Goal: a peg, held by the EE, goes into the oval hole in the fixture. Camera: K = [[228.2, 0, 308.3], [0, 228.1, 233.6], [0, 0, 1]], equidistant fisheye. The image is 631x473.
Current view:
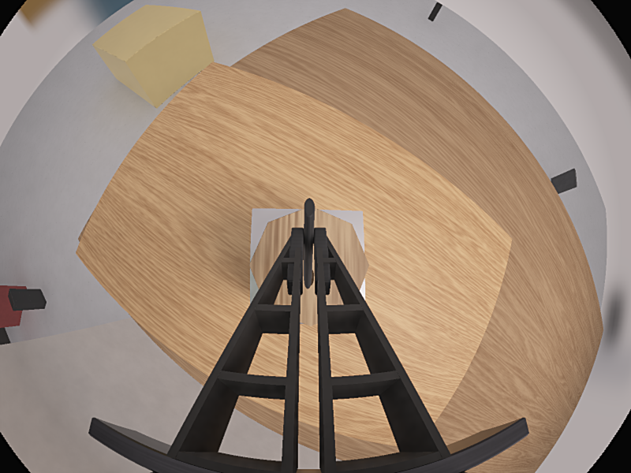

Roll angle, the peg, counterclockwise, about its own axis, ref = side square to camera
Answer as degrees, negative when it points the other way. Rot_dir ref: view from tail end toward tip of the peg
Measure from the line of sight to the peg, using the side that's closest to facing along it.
1.2
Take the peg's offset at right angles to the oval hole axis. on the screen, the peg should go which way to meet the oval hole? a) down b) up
b
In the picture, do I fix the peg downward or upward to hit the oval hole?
Fix it upward in the picture.
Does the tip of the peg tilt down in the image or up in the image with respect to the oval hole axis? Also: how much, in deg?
down, 35.0 deg
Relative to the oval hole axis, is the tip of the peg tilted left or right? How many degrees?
right, 3.4 deg
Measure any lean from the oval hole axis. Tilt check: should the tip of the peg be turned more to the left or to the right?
left
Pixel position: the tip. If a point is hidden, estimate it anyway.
(307, 280)
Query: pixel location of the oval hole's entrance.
(310, 276)
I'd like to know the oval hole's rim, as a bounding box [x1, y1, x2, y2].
[307, 268, 314, 285]
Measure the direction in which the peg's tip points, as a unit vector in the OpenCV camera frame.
[-0.02, 0.70, 0.71]
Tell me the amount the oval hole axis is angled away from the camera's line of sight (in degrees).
5.9 deg
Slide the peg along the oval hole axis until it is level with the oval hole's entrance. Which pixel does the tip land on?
(303, 278)
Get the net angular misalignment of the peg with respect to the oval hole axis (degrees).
35.2 deg
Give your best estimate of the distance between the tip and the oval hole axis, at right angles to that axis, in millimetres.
5.2 mm
